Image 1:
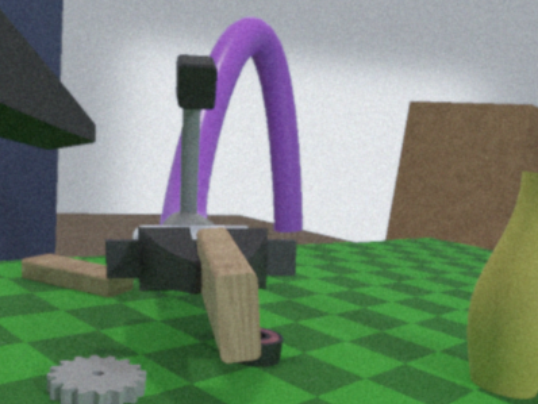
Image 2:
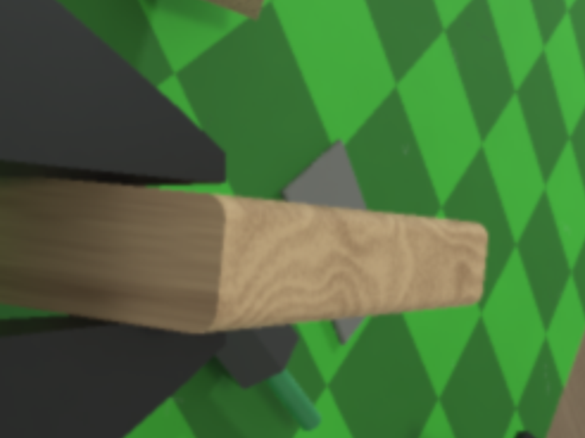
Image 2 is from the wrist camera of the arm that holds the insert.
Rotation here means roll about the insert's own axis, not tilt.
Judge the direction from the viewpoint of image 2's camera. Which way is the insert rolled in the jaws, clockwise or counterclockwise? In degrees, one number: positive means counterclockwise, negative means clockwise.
-6

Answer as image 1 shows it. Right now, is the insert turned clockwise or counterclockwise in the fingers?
counterclockwise

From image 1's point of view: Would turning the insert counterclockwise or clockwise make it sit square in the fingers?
clockwise

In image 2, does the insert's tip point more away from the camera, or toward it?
away

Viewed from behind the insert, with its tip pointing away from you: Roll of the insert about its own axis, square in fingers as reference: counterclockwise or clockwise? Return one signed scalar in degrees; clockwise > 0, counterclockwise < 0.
6
